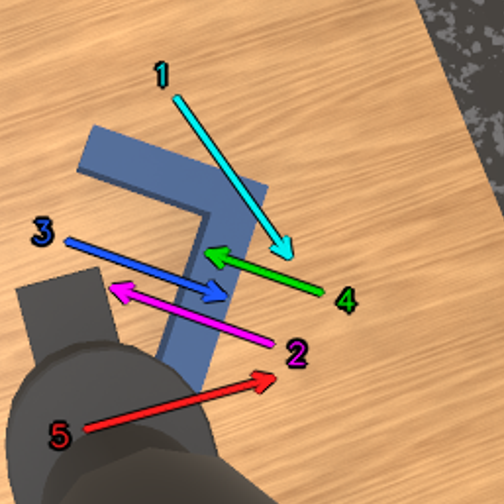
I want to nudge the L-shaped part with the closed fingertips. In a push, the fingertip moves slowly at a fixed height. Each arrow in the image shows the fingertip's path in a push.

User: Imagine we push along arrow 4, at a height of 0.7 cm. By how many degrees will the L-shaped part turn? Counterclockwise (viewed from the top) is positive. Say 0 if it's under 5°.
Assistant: 0
